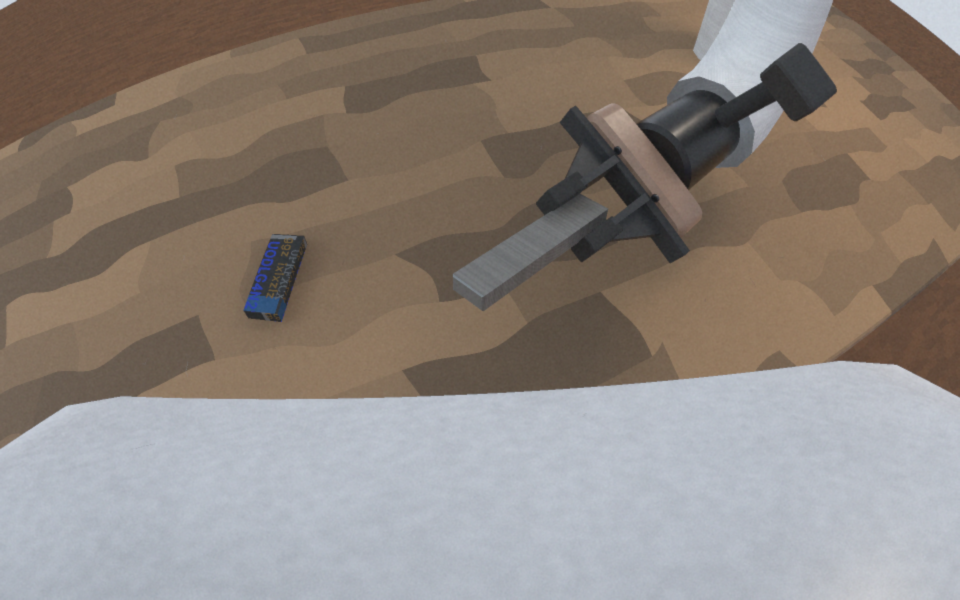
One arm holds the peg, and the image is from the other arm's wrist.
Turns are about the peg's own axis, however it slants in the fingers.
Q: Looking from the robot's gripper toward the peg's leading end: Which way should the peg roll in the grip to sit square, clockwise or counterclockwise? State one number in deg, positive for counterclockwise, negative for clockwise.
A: 30.9
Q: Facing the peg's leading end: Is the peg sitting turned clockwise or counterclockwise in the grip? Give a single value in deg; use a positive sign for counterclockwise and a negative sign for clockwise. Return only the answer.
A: 30.9
